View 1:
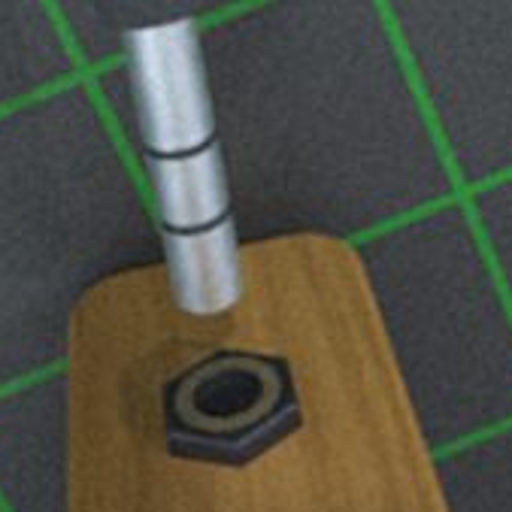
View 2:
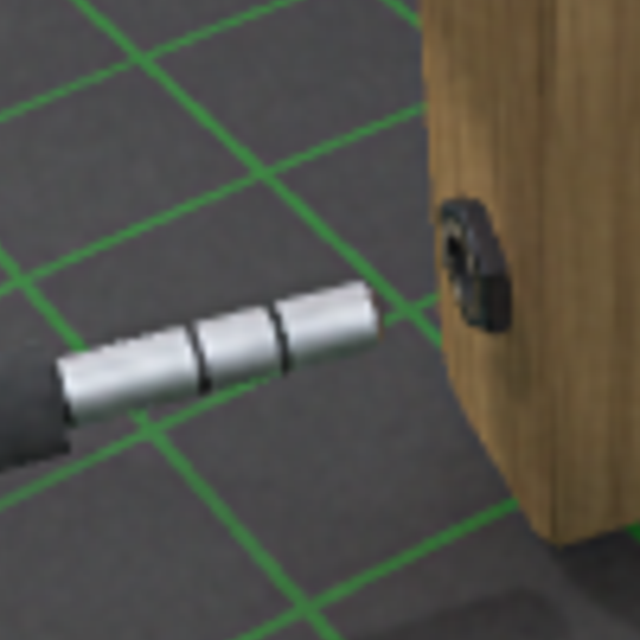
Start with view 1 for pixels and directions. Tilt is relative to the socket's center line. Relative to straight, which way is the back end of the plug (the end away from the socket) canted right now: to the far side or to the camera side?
Camera side

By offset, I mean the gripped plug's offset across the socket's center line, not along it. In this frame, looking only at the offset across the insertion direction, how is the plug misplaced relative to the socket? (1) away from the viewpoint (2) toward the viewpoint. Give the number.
1

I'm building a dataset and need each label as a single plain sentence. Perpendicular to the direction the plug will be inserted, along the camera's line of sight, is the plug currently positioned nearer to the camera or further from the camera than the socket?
It is positioned further from the camera.

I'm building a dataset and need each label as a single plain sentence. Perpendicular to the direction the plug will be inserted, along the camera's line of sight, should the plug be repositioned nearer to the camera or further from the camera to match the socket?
It should be repositioned nearer to the camera.
